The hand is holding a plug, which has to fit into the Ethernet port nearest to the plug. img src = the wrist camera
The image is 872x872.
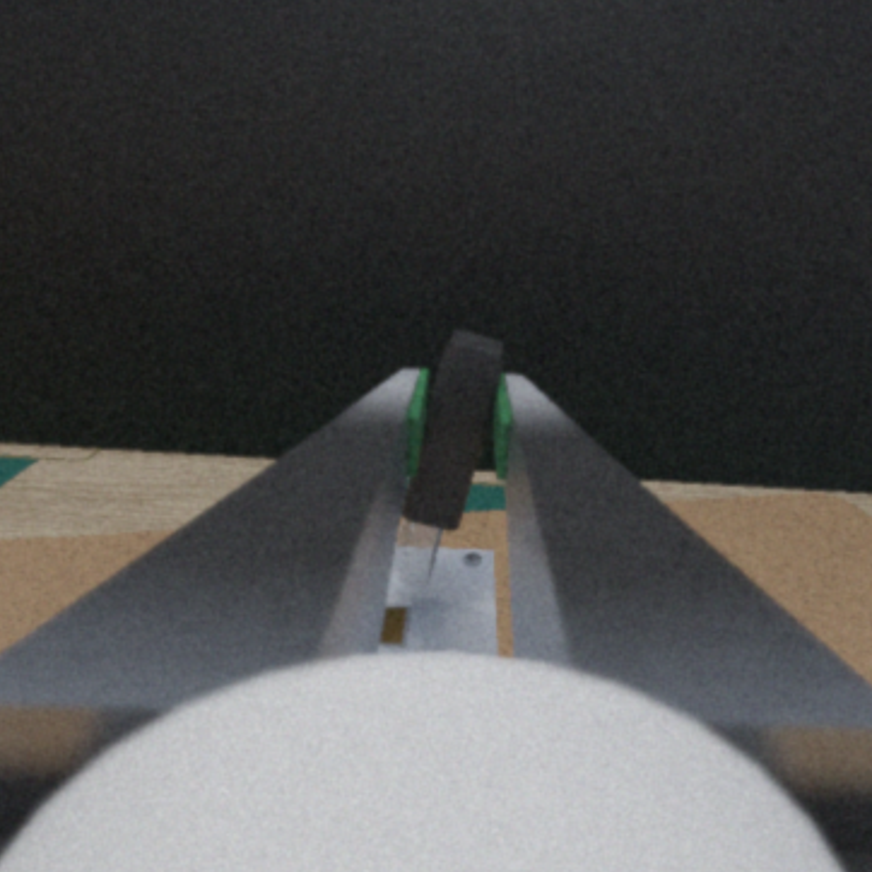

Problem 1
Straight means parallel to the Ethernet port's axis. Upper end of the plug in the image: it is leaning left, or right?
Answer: right

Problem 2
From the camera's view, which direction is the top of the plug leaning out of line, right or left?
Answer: Right

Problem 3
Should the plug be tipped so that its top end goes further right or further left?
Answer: left

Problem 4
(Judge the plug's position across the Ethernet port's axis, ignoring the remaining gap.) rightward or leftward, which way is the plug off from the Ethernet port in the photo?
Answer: rightward

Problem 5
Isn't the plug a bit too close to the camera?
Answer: No
